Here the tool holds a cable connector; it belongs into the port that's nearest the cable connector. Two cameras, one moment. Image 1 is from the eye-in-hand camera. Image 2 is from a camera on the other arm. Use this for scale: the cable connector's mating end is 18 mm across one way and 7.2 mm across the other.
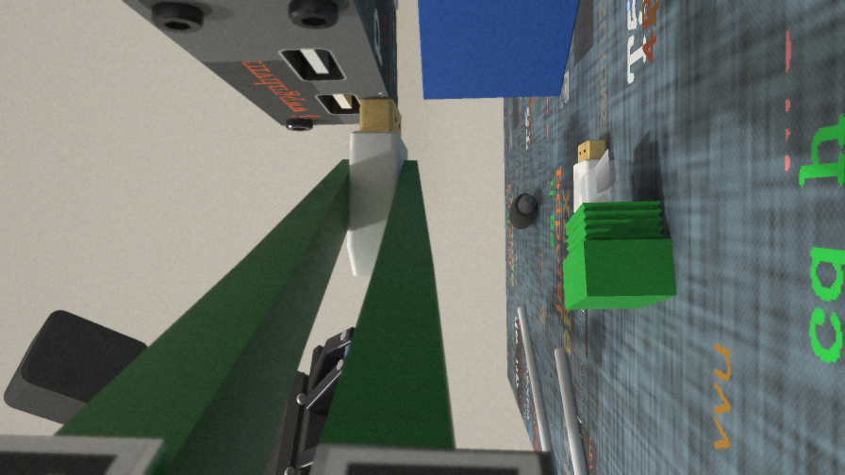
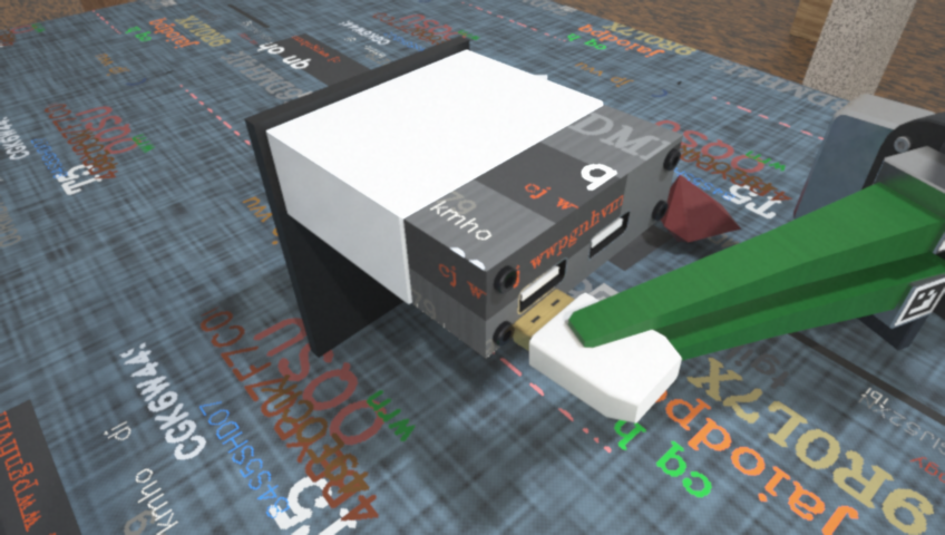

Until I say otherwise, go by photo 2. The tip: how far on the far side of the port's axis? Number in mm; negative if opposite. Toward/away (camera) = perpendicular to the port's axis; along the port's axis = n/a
+4.8
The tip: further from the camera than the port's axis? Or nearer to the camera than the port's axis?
further
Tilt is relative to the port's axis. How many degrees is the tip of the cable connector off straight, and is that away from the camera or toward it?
2°, away from the camera
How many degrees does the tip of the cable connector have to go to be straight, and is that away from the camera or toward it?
2°, toward the camera
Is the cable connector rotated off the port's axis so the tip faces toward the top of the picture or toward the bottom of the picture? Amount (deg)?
2 degrees down
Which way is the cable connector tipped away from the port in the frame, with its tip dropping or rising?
dropping
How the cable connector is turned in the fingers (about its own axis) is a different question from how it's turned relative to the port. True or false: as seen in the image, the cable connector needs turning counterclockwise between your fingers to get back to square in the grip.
False
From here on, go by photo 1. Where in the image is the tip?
[382, 107]
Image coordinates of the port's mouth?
[342, 104]
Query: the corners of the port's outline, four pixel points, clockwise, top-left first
[315, 94], [353, 93], [365, 113], [331, 114]
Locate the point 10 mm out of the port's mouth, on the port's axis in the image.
[342, 150]
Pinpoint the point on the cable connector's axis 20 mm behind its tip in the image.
[379, 198]
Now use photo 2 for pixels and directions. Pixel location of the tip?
[535, 314]
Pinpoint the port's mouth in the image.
[543, 285]
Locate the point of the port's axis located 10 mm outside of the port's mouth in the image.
[574, 304]
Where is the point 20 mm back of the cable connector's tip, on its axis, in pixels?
[598, 352]
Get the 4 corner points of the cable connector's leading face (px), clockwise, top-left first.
[512, 323], [557, 286], [556, 306], [512, 342]
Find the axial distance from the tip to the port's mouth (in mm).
0.3
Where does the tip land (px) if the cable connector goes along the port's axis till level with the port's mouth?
[534, 313]
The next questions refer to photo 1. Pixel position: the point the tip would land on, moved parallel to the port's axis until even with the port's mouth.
[381, 106]
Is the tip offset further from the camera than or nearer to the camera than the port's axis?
further
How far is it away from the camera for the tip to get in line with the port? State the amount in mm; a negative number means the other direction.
-1.6
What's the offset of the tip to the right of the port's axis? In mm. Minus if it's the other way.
+8.7
